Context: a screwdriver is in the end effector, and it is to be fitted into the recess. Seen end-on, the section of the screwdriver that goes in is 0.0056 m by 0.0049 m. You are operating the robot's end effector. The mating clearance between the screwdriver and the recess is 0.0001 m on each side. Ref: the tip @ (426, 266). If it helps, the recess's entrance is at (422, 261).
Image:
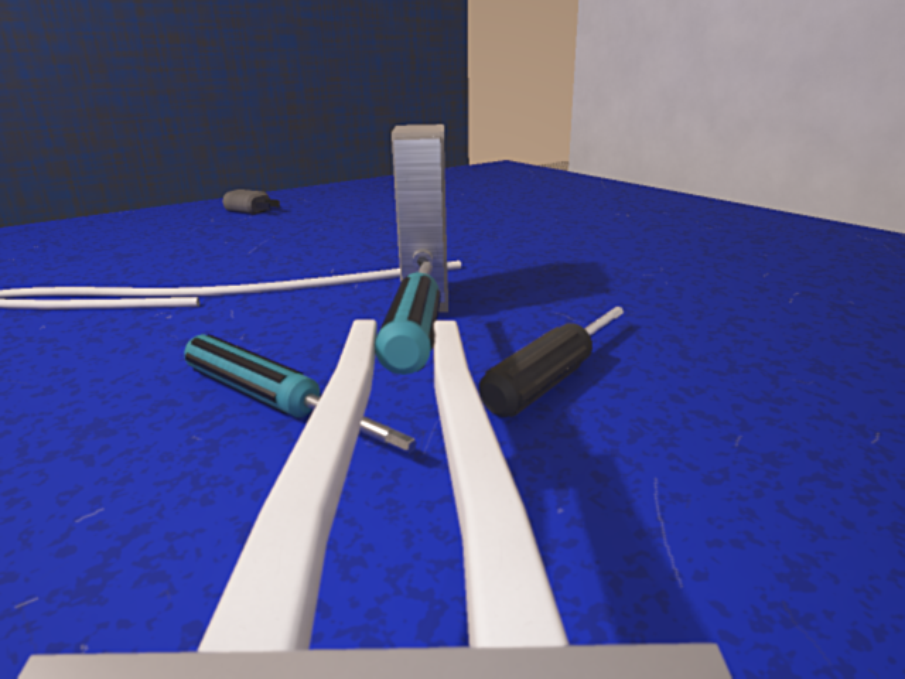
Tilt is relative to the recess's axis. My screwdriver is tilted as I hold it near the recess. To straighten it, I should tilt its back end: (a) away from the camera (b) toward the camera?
a
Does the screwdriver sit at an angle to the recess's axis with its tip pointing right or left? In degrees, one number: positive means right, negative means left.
+2.5
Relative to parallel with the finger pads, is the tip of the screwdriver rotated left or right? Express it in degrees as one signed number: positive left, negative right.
-3.4
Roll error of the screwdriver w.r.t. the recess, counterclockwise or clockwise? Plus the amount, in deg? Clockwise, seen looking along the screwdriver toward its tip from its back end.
Can't tell exactly from this view: somewhere between 8.0° clockwise and 23.0° counterclockwise. A closer look or another angle would help.
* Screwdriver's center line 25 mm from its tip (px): (423, 276)
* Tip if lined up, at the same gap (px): (421, 267)
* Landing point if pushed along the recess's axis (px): (427, 260)
